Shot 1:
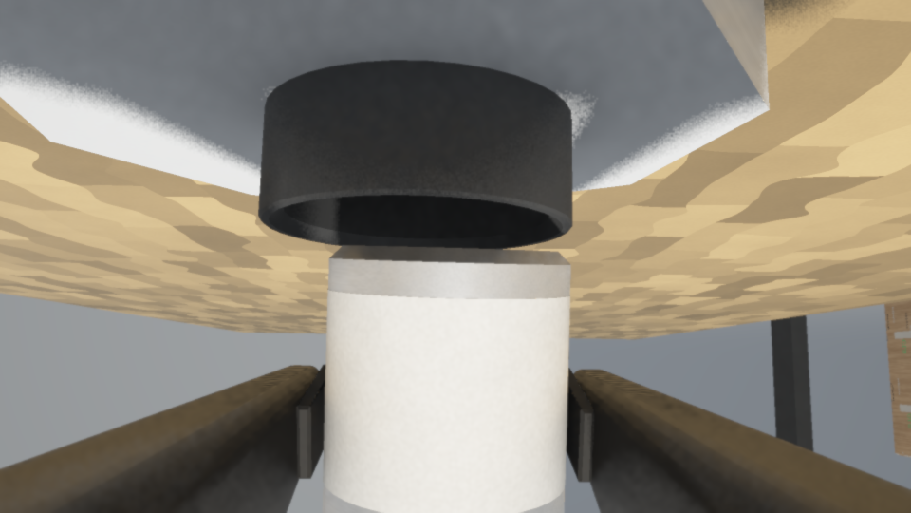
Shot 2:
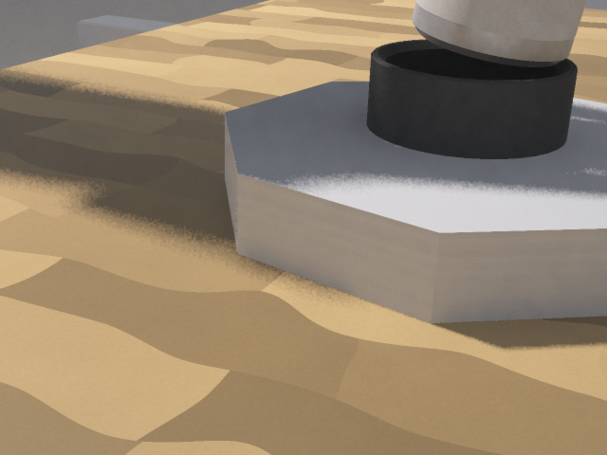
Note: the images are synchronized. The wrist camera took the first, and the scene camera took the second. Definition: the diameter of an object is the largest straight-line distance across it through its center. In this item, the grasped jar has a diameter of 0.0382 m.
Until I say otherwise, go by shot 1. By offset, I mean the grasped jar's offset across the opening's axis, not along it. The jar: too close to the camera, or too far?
Too far

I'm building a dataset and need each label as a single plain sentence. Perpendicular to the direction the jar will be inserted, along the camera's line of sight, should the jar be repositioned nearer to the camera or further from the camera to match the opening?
It should be repositioned nearer to the camera.

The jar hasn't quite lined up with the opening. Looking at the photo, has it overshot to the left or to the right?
It has overshot to the right.

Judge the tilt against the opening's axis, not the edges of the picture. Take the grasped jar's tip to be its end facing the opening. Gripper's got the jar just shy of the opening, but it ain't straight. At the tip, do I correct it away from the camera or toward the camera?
Away

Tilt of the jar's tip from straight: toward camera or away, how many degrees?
Toward, 9°
